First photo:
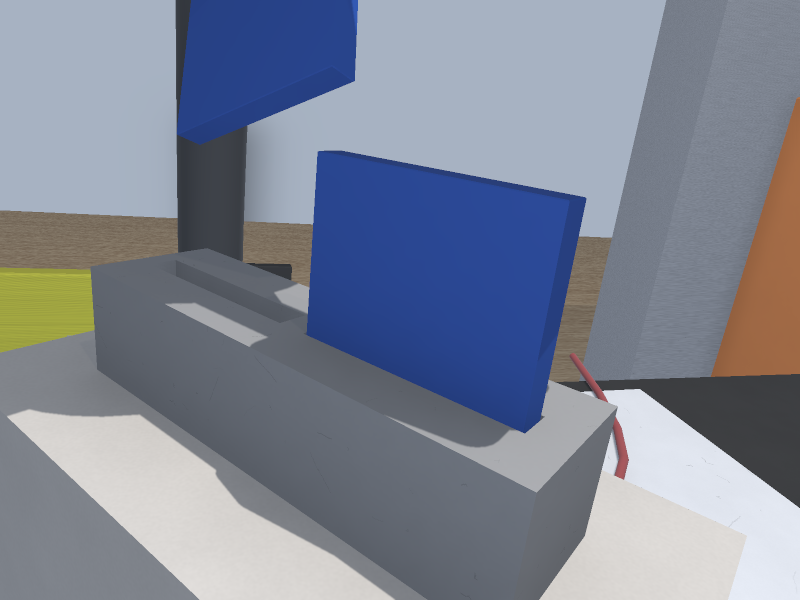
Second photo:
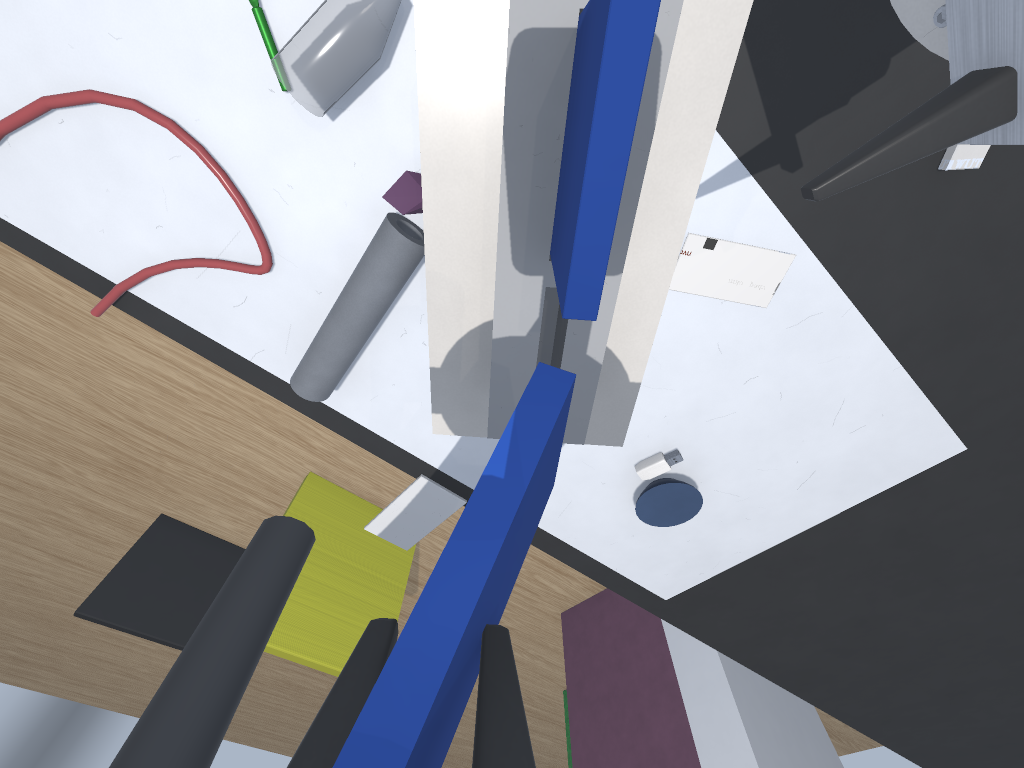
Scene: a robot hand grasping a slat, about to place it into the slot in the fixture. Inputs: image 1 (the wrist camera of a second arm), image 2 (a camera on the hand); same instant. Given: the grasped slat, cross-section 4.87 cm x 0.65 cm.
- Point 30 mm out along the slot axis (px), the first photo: [222, 159]
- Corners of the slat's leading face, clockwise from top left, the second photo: [539, 361], [576, 373], [554, 485], [530, 475]
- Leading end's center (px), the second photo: [548, 436]
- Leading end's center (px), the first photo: [257, 110]
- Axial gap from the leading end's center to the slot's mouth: 41 mm
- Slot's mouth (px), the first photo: [221, 287]
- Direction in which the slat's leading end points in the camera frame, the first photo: [-0.02, 0.98, -0.21]
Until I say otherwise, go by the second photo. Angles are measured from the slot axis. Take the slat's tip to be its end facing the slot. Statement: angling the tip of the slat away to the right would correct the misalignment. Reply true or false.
false
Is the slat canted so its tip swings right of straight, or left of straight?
Right
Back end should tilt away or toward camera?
toward
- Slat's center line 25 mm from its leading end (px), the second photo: [498, 550]
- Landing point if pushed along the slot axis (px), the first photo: [252, 293]
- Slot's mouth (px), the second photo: [548, 366]
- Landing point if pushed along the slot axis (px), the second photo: [540, 343]
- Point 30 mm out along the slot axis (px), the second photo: [555, 430]
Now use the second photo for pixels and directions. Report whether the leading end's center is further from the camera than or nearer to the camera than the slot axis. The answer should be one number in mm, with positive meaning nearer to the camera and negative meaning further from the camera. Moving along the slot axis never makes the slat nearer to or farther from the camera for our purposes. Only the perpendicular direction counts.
+8
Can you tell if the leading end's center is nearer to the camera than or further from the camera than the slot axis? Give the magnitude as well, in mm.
8 mm nearer
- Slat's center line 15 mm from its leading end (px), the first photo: [262, 47]
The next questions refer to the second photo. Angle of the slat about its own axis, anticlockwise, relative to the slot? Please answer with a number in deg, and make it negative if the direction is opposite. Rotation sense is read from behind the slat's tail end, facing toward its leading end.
-0.2
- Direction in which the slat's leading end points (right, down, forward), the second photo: [0.40, -0.75, 0.52]
